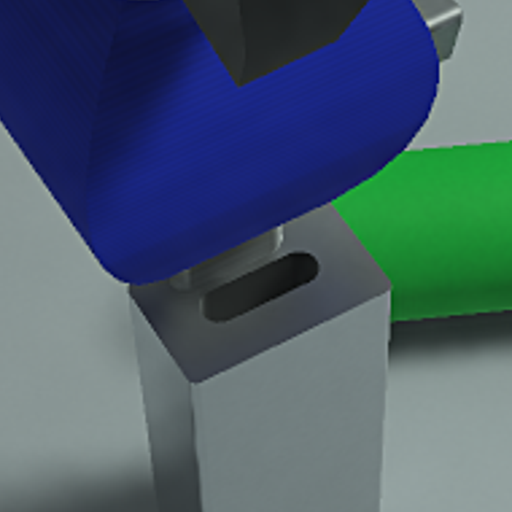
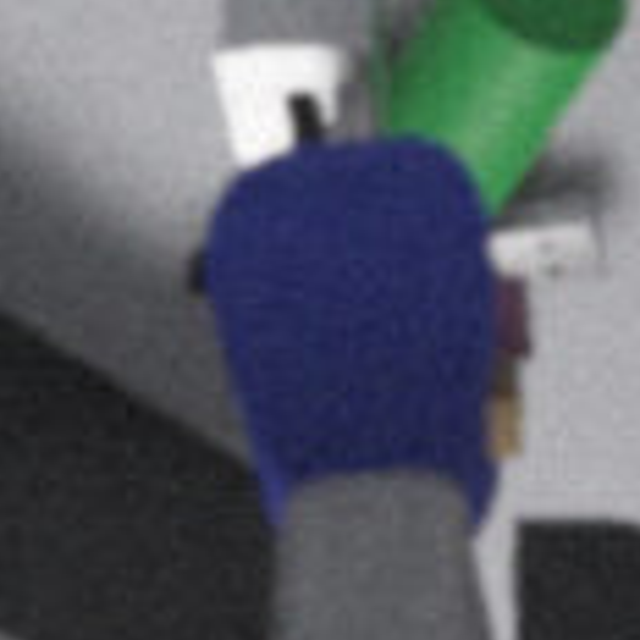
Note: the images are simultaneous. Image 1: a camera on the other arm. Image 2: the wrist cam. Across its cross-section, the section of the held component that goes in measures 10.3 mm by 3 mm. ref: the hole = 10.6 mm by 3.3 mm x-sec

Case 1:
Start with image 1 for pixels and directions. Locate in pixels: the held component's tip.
(224, 259)
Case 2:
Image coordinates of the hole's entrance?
(259, 286)
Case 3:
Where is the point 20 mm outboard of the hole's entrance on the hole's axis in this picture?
(252, 120)
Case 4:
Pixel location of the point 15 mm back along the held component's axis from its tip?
(210, 129)
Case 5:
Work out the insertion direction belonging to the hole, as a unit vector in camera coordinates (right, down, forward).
[-0.01, 0.52, 0.85]
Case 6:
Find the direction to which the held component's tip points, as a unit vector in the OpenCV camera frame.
[0.02, 0.56, 0.83]
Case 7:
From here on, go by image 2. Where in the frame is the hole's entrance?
(306, 127)
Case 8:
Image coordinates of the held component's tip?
(351, 118)
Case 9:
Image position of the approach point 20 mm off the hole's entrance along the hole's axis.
(300, 348)
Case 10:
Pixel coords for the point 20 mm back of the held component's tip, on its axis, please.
(365, 340)
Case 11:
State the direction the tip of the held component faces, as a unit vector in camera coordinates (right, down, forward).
[-0.06, -0.87, 0.49]
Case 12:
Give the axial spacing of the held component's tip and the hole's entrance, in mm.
0.2
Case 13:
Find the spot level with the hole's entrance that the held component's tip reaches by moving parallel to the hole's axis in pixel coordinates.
(351, 116)
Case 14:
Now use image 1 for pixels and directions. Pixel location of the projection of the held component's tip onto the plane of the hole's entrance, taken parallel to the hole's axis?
(225, 261)
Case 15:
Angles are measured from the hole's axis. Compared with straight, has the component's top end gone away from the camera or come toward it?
Away
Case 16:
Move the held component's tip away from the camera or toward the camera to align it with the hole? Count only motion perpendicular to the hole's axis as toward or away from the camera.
toward
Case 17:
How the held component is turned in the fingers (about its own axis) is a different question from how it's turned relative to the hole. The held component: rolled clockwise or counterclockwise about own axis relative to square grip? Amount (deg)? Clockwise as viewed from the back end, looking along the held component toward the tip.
4 degrees counterclockwise
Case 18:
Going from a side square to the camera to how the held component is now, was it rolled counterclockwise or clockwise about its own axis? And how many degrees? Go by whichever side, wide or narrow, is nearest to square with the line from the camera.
24 degrees counterclockwise
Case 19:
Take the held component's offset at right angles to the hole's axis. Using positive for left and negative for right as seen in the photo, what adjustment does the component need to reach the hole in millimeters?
-2.7 mm
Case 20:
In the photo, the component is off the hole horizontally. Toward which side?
The left side
